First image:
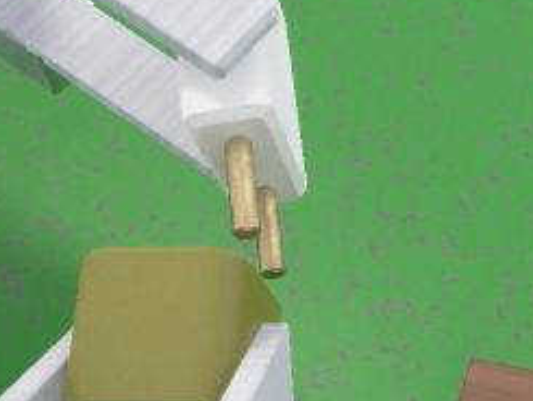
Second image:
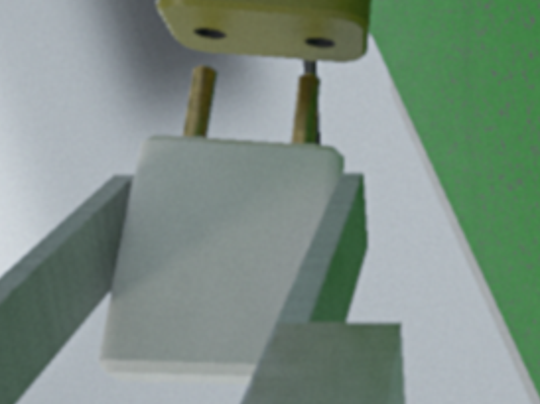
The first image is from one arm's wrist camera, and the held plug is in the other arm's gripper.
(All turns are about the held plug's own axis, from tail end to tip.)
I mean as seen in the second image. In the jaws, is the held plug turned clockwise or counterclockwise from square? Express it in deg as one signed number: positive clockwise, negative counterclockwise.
9.8

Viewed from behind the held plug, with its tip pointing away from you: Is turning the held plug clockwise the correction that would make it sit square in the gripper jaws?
no

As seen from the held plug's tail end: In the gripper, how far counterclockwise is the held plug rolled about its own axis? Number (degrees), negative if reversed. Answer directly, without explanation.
-9.8

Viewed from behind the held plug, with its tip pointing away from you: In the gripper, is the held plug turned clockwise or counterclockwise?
clockwise
